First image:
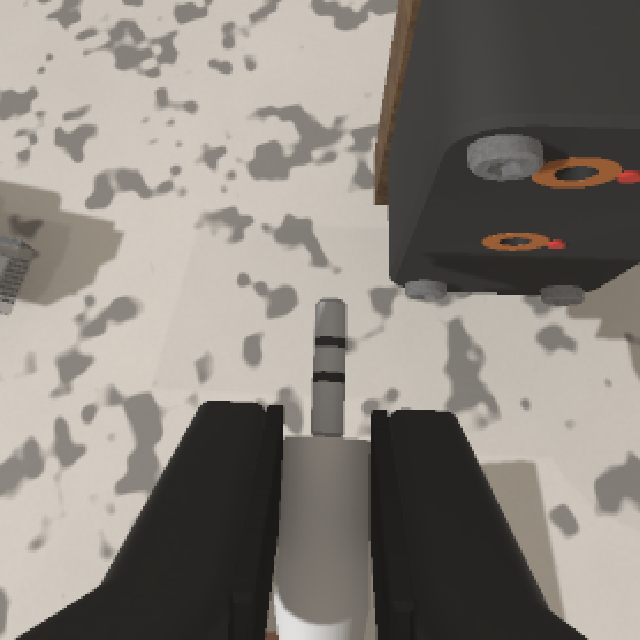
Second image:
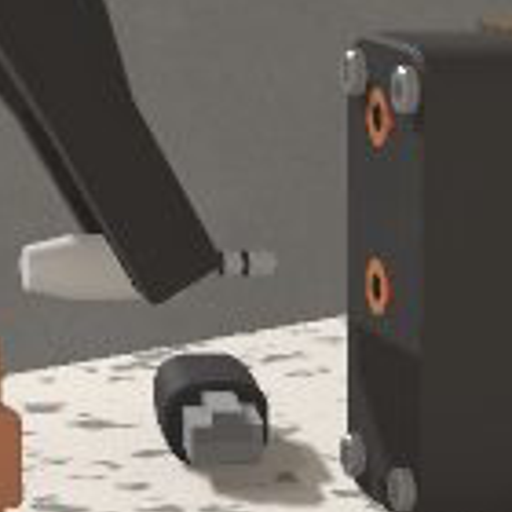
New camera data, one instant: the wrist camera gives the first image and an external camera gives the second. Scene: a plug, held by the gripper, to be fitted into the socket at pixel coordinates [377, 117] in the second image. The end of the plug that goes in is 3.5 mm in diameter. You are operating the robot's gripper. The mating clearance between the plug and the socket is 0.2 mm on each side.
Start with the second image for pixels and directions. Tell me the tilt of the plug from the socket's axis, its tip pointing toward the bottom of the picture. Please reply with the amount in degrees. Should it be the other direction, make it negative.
1.3
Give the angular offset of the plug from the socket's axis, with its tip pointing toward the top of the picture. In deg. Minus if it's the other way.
-1.3
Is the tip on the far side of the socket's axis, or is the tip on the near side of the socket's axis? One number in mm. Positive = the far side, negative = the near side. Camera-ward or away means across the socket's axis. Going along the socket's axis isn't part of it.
25
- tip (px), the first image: x=331, y=300
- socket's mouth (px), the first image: x=575, y=173
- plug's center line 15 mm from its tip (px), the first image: x=326, y=449
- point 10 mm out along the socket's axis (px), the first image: x=592, y=288
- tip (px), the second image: x=275, y=262
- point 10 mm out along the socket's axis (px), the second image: x=305, y=119
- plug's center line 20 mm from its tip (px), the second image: x=134, y=265
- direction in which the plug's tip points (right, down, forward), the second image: [0.90, -0.06, 0.42]
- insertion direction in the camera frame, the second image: [0.90, -0.08, 0.42]
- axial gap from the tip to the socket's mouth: 7 mm
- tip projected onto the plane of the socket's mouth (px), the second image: x=326, y=260
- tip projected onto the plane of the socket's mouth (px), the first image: x=333, y=235
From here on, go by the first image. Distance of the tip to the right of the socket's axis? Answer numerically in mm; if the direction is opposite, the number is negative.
-25
